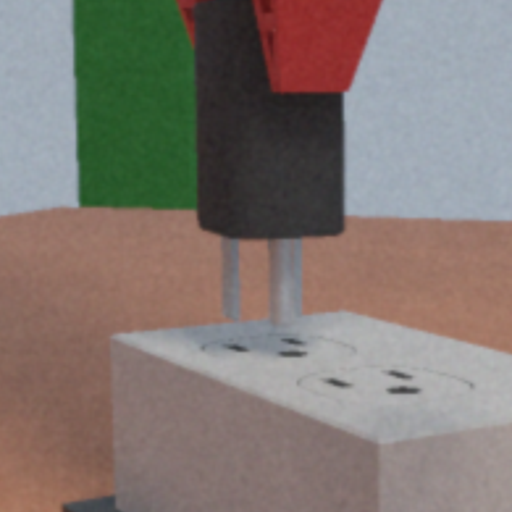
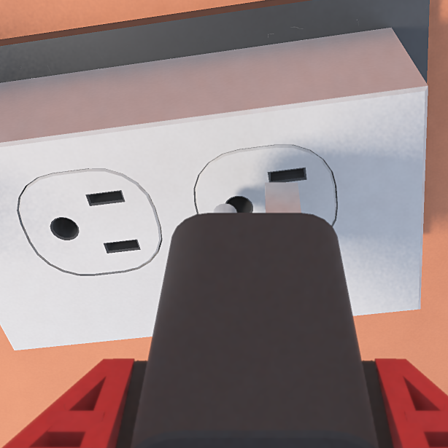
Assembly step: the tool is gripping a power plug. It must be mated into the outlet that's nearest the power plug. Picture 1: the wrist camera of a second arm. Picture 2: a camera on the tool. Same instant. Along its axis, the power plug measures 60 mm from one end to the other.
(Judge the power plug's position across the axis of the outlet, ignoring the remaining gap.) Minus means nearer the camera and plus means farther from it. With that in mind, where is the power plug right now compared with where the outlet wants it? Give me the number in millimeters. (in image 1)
-3.1 mm

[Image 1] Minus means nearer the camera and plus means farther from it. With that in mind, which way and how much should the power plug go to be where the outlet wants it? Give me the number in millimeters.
+3.1 mm

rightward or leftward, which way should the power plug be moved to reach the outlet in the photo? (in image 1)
rightward

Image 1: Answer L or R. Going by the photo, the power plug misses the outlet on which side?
L
